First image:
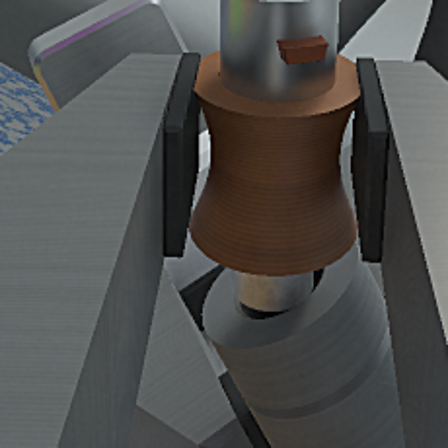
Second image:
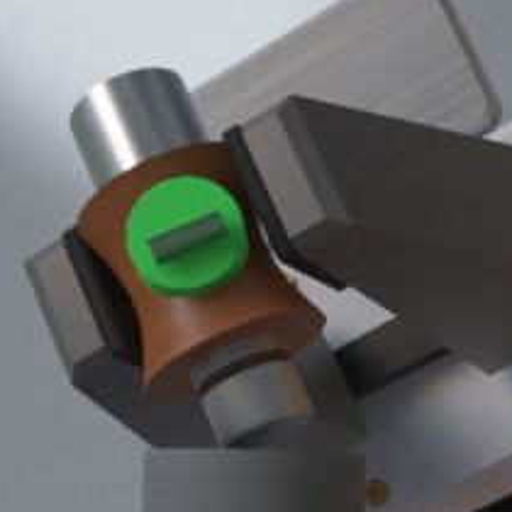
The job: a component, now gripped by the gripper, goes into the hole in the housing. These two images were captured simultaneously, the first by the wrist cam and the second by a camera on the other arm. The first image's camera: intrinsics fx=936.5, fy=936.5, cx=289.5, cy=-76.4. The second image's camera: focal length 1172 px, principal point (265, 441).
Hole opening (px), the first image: (279, 281)
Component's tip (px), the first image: (271, 285)
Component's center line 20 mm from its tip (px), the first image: (275, 150)
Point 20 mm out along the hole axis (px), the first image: (216, 163)
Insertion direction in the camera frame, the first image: [0.41, 0.88, 0.25]
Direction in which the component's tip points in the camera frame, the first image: [-0.03, 0.96, 0.26]
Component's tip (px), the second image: (269, 433)
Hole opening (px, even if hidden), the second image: (254, 453)
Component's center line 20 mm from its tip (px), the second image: (200, 275)
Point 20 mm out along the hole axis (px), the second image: (259, 268)
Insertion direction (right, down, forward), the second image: [-0.03, 1.00, -0.05]
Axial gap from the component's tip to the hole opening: 2.5 mm
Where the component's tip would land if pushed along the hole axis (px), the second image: (268, 455)
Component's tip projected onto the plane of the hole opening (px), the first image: (279, 300)

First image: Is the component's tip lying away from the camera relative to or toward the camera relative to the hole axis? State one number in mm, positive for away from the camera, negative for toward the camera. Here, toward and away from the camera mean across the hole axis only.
-3.8

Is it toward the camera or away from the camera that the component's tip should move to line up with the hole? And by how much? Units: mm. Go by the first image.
3.8 mm away

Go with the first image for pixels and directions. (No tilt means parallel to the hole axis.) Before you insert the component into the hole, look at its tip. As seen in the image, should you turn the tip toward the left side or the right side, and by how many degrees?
The right side, 25 degrees

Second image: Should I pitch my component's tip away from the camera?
Yes.

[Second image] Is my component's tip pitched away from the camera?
No.
